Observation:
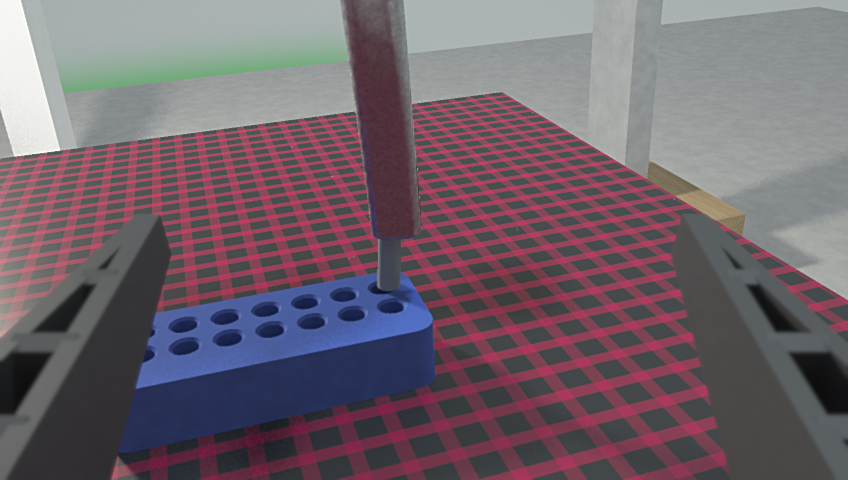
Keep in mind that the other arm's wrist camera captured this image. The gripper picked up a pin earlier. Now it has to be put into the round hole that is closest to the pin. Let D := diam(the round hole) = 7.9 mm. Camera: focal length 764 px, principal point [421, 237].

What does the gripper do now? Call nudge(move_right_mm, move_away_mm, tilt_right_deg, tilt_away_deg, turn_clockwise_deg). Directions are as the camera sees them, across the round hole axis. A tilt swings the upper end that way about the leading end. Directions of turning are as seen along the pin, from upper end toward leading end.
nudge(-2.3, 0.2, -5, -2, 0)

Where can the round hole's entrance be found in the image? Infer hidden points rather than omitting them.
[382, 287]

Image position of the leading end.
[388, 285]

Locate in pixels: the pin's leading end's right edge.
[400, 285]

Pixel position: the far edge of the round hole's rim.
[381, 281]

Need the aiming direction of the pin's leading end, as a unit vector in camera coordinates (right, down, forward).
[-0.03, 0.92, 0.40]

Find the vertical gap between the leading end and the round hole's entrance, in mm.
0.5 mm

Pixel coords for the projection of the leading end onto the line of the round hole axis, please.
[381, 286]

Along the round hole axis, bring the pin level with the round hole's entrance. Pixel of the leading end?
[389, 286]

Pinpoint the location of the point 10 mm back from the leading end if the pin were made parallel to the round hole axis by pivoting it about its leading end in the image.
[386, 259]

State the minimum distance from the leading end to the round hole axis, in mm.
2.3 mm
